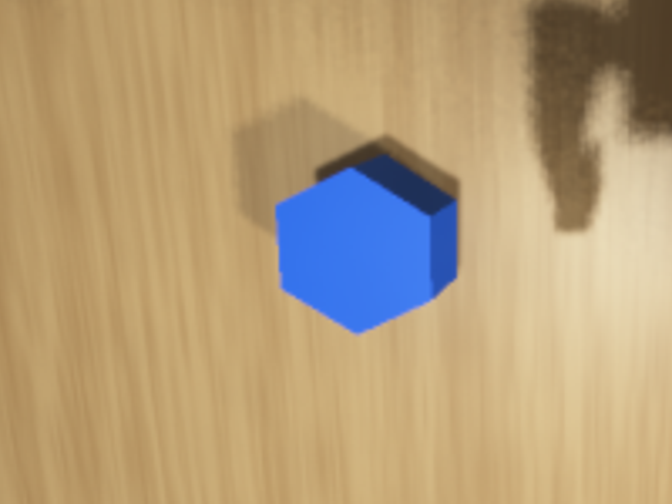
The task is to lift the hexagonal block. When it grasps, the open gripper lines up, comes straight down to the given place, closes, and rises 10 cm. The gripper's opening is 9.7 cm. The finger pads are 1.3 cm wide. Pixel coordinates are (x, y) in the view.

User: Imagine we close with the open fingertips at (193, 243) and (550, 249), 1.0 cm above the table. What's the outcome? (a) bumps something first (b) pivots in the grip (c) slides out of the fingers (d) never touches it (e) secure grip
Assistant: e
